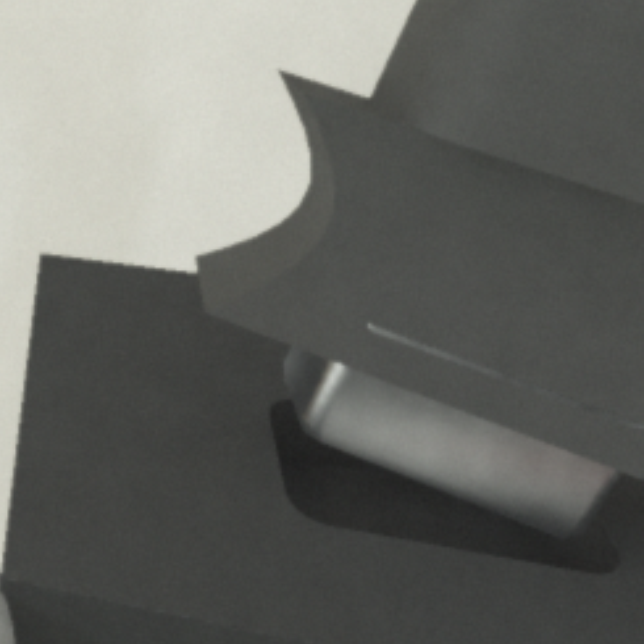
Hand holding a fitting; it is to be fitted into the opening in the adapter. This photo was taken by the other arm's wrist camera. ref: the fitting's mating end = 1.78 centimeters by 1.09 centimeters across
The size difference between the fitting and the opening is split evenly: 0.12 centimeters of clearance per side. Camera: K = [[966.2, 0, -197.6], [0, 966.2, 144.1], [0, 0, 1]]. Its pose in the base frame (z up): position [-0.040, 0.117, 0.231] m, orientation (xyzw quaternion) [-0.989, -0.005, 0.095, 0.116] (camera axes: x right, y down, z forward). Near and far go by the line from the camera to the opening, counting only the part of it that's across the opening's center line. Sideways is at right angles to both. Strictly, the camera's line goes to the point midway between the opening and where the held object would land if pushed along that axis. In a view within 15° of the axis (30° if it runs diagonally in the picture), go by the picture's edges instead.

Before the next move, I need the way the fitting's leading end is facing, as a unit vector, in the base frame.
[-0.33, -0.84, -0.43]

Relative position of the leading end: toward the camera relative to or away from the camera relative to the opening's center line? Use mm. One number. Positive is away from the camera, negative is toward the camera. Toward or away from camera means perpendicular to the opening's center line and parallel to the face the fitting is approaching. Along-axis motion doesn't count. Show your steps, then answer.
Leading end at [414, 449], opening at [427, 477]
Gap along the axis ≈ 3.1 mm
Pushed straight in, it lands at [403, 483]
Its miss has a component of 14.5 px toward the camera
Scale that way ≈ 8.46 px/mm
Offset = 14.5 / 8.46 = 1.7 mm
Final answer: -1.7

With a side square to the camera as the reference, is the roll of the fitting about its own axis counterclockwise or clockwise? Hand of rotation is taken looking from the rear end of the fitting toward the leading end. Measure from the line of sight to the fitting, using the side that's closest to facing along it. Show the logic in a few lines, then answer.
Across its leading end, its midline runs from [292, 401] to [544, 501]
Square to the camera, that would run from [294, 386] to [552, 523]
So it's rolled about 22° counterclockwise
Final answer: counterclockwise

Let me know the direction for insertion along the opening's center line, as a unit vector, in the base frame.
[-0.07, -0.78, -0.62]

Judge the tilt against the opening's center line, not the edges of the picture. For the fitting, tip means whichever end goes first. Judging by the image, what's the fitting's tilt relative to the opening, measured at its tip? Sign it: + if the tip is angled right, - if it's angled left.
-8°

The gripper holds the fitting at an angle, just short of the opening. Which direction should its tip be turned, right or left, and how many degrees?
Right, 8 degrees

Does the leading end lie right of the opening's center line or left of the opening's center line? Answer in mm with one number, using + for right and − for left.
-1.2

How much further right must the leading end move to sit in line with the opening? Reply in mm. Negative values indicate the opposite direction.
1.2

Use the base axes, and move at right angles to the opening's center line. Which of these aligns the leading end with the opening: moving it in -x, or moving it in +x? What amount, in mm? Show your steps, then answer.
Move right ≈ 1.2 mm, along [0.87, -0.36, 0.35]
Move away from the camera ≈ 1.7 mm, along [0.50, 0.51, -0.70]
x: 1.2 × 0.87 + 1.7 × 0.5 = 1.9 mm
Final answer: 1.9 mm +x

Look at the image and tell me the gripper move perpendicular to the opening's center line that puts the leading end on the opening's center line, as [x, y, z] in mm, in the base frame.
[1.9, 0.4, -0.8]

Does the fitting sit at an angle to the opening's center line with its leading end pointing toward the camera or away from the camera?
toward

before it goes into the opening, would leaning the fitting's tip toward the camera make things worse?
yes

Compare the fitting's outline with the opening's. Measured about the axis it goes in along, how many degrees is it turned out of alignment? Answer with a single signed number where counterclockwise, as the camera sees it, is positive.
-5 degrees

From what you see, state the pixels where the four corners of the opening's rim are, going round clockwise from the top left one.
[264, 394], [552, 439], [634, 581], [291, 518]

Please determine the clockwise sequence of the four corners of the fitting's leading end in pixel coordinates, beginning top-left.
[282, 372], [517, 463], [576, 544], [303, 434]

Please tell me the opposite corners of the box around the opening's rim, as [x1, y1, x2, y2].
[264, 394, 634, 581]

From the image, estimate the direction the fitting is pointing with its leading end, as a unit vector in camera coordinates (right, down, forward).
[-0.27, 0.92, 0.29]

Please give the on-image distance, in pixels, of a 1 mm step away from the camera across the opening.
8.4

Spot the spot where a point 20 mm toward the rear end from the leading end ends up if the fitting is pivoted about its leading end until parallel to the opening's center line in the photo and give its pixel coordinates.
[495, 203]

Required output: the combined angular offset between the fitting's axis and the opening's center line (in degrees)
19
